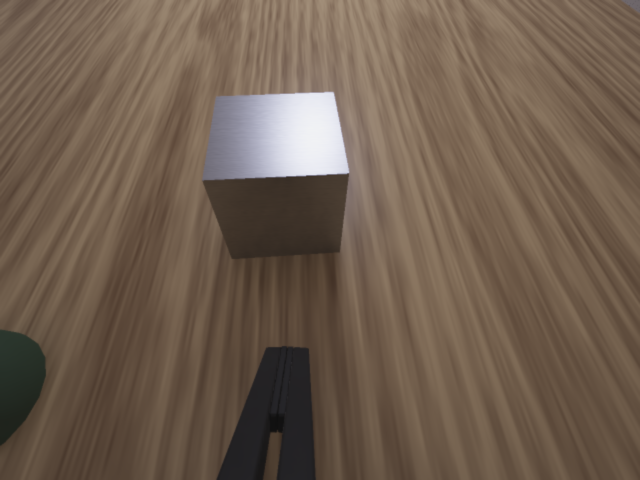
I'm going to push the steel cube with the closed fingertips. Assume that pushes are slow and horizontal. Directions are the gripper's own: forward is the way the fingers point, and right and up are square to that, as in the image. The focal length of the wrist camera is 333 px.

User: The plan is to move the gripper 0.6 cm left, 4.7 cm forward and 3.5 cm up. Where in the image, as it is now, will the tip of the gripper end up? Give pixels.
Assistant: (283, 223)

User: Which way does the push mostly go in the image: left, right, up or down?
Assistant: up

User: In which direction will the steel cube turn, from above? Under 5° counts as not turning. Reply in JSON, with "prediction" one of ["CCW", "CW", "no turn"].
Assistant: {"prediction": "no turn"}

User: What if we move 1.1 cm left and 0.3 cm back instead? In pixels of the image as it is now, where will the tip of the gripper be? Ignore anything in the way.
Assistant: (255, 358)
